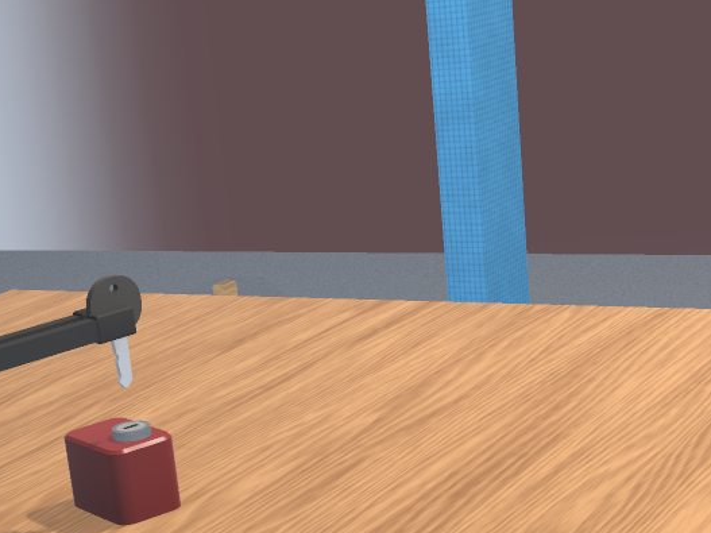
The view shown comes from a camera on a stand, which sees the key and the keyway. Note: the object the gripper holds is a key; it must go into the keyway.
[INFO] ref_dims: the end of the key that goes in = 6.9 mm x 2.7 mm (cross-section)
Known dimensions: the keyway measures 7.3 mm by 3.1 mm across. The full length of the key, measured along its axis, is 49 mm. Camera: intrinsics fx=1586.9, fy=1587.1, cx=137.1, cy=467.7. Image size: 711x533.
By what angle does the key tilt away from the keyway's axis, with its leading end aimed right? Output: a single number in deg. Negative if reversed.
0

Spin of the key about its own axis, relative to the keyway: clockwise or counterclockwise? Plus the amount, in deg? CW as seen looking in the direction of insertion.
Unclear from this view: somewhere between 21 degrees clockwise and 20 degrees counterclockwise. A closer look or another angle would help.
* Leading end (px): [125, 386]
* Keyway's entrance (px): [130, 426]
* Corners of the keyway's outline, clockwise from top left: [122, 428], [136, 423], [139, 425], [125, 429]
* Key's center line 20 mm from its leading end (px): [119, 342]
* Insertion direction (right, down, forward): [0.13, 0.94, 0.31]
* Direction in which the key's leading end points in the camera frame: [0.13, 0.94, 0.31]
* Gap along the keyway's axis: 18.2 mm
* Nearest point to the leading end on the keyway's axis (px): [125, 386]
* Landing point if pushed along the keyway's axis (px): [130, 426]
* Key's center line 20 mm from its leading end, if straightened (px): [118, 342]
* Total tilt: 0 degrees
